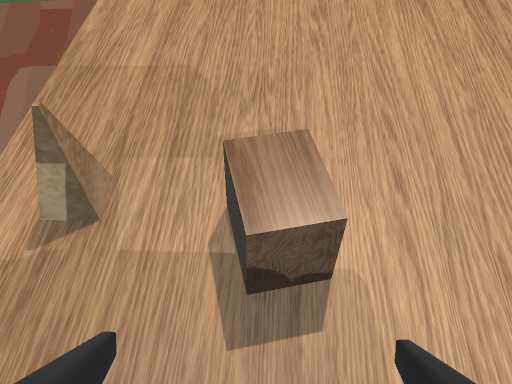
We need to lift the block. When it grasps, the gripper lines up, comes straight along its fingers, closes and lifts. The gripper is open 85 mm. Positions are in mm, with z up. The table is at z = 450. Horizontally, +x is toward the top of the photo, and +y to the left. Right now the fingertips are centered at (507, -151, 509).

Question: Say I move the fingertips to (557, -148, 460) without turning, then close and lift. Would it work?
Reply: No
